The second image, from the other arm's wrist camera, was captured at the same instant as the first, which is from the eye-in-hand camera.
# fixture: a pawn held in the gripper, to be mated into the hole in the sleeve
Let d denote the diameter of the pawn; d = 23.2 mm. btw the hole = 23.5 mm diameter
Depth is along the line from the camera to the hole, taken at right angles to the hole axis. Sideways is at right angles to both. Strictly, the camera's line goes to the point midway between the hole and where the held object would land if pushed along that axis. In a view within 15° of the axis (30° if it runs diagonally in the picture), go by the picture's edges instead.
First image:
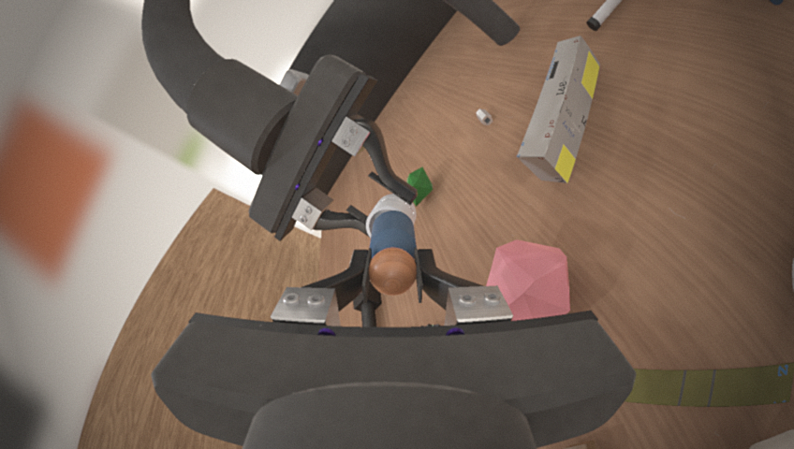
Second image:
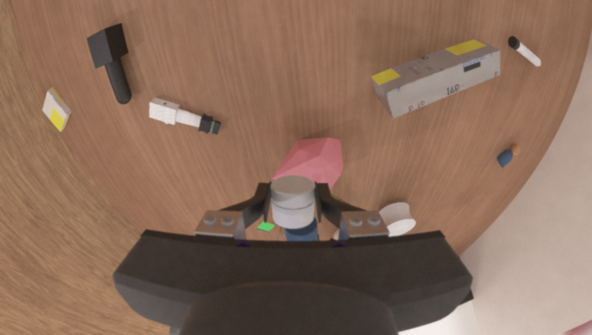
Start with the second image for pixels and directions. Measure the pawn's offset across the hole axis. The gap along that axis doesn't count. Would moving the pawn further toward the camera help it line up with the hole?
Yes
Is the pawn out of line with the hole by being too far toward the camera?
No
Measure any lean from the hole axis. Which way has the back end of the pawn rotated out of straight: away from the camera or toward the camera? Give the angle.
Away from the camera, 9.6°
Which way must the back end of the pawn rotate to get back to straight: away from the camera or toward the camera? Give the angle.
Toward the camera, 9.6°
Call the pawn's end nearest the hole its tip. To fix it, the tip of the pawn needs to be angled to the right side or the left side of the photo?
It needs to be angled to the right side.
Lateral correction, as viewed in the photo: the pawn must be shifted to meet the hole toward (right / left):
Left
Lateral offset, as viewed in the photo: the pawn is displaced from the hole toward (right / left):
Right
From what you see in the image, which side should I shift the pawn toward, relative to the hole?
The left
